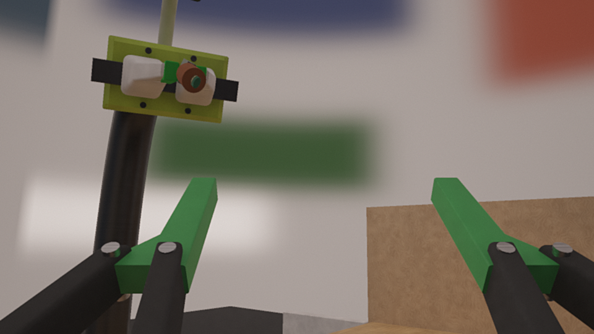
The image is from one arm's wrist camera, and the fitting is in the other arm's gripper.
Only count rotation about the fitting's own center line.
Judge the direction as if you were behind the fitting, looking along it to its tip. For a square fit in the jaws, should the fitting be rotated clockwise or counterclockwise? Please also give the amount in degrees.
18 degrees clockwise
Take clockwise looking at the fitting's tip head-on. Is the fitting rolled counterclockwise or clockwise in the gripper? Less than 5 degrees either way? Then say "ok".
clockwise
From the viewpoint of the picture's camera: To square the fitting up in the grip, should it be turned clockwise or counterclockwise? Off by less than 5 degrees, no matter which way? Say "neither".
counterclockwise
